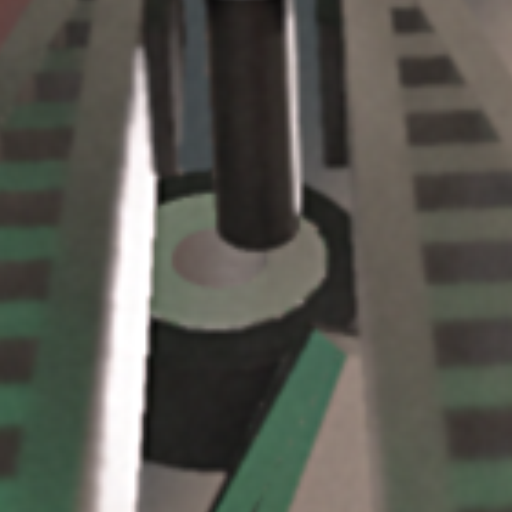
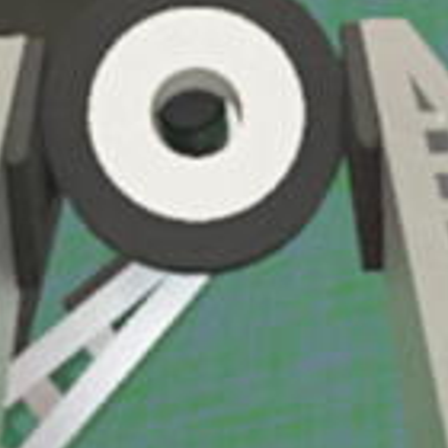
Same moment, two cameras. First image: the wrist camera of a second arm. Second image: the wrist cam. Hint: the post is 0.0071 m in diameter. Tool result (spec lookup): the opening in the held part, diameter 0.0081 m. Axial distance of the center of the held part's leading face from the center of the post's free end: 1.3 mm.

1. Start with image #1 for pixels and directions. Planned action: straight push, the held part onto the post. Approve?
Not yet. Shift the held part 3.4 mm to the right and 1.6 mm further from the camera. Then slide it straight on.
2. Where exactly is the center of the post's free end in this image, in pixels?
(258, 230)
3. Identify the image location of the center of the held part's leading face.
(219, 257)
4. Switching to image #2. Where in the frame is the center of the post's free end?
(188, 95)
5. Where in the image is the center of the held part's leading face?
(196, 132)
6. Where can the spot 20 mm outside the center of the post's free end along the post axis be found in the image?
(179, 56)
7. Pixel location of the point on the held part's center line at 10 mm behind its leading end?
(196, 115)
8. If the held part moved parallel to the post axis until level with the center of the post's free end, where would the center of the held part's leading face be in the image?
(196, 134)
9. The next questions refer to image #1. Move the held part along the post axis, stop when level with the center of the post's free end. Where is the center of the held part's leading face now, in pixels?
(218, 244)
